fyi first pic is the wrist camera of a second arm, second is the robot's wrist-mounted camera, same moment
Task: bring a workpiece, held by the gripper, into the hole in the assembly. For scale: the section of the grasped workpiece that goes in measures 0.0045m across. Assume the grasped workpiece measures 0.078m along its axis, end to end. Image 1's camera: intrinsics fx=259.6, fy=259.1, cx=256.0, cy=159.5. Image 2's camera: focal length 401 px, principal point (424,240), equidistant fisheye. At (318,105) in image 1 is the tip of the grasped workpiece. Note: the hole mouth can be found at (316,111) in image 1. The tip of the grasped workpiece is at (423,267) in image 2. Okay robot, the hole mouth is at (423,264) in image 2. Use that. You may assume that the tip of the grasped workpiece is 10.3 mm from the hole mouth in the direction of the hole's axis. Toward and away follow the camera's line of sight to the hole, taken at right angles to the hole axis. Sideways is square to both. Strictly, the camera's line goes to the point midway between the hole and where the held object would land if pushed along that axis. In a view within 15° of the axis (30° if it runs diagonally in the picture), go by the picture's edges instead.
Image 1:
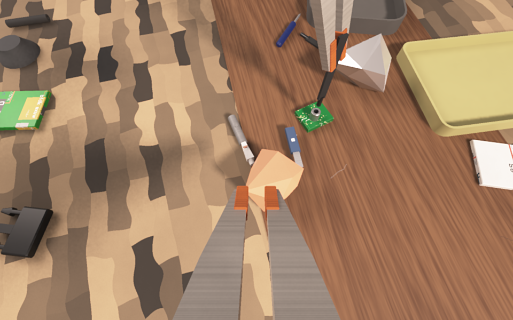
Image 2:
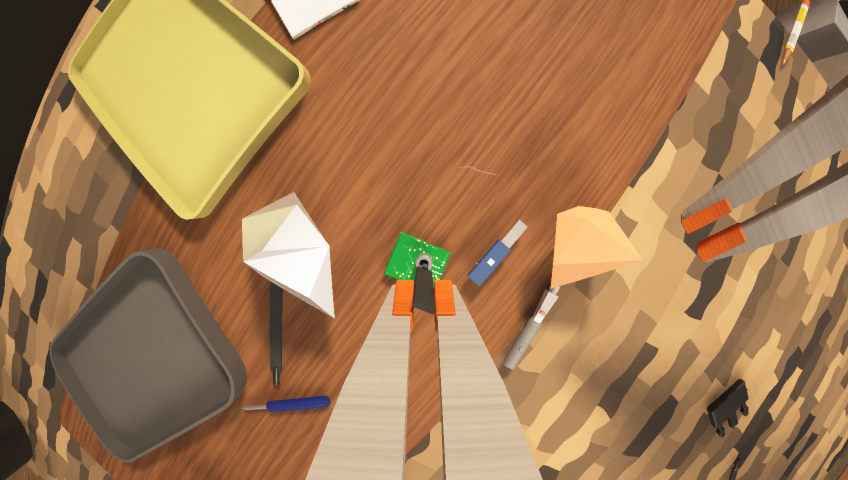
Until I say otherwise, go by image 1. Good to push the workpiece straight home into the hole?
Yes. It's lined up and straight, so push it straight in.
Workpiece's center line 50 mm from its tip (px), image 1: (332,65)
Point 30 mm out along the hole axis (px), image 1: (323,91)
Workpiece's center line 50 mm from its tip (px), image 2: (423,288)
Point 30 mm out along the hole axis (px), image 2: (423,274)
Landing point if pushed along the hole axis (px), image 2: (423,264)
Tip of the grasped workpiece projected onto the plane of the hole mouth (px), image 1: (316,111)

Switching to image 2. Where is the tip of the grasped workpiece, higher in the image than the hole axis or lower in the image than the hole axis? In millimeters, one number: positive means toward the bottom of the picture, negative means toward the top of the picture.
0
